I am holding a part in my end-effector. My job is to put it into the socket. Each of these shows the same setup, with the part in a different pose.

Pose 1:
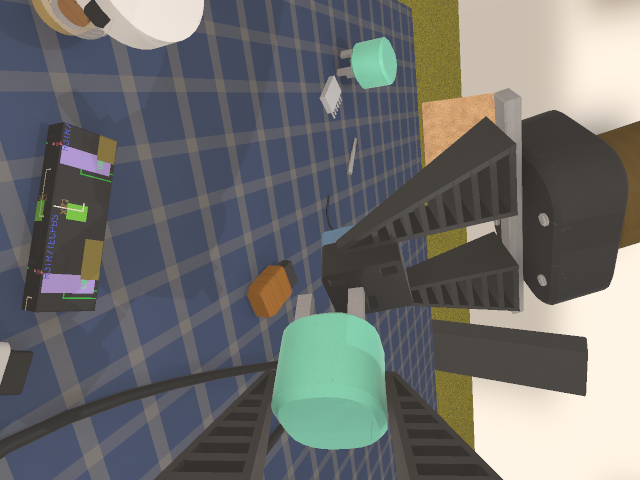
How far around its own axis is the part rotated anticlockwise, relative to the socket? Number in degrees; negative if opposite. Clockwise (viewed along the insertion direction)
-3
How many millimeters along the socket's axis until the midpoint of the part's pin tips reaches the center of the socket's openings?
1 mm

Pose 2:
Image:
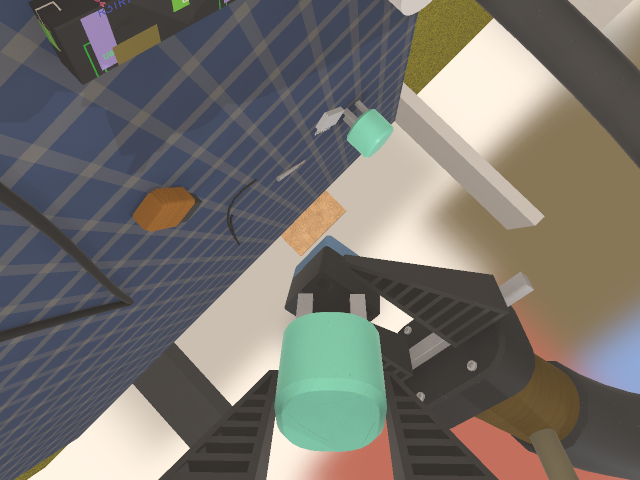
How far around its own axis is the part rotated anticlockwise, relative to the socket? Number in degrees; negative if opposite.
38
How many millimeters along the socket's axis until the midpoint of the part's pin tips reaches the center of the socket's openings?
1 mm

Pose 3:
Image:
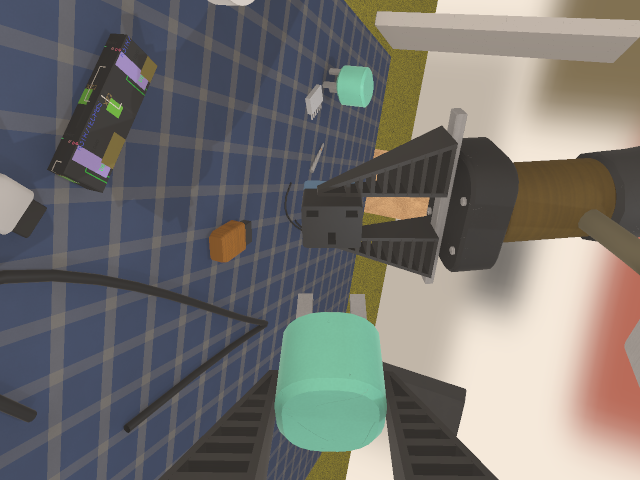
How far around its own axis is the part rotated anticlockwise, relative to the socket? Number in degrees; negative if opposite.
0
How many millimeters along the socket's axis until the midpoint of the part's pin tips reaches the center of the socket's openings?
64 mm

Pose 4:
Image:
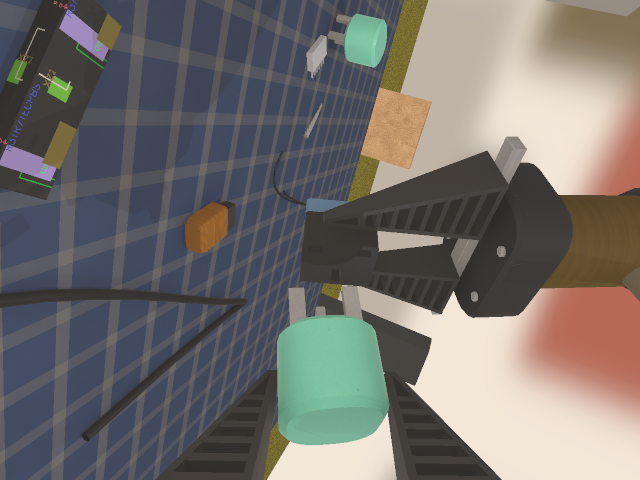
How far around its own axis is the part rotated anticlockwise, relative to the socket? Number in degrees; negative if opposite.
1
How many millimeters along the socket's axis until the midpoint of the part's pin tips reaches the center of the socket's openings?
20 mm

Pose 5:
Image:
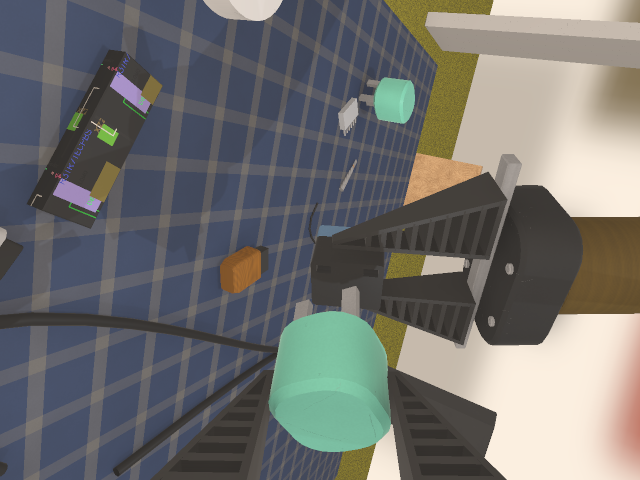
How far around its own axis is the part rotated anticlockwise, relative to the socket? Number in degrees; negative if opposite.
25
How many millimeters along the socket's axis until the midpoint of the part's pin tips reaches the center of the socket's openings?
18 mm

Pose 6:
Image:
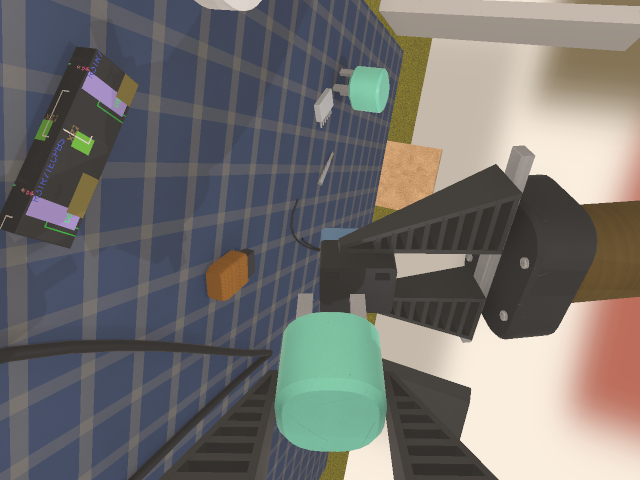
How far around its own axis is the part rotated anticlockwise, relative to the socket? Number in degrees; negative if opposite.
0
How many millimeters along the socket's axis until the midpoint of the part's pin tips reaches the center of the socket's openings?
9 mm

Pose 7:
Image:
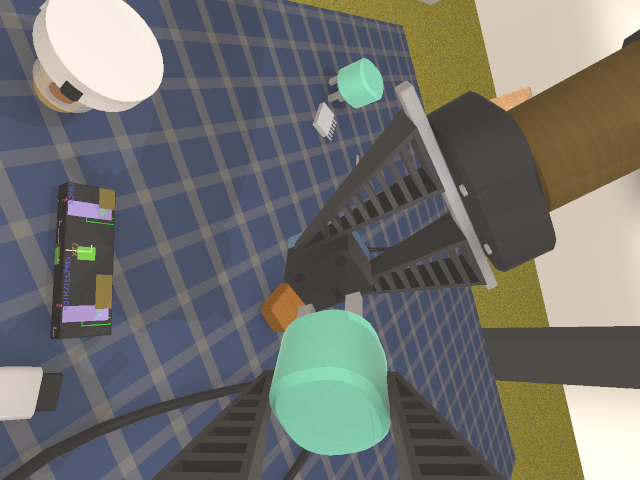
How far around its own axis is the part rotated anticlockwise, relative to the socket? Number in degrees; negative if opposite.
-8
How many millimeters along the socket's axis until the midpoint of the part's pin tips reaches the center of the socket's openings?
16 mm

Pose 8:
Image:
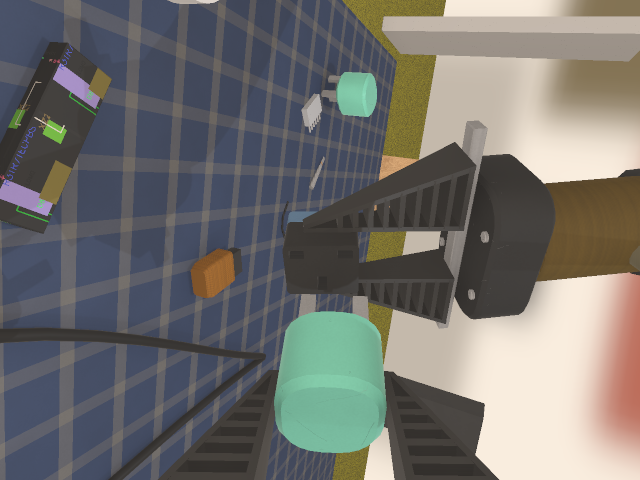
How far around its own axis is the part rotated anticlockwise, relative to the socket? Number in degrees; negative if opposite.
-2
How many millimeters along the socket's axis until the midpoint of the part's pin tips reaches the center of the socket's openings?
16 mm
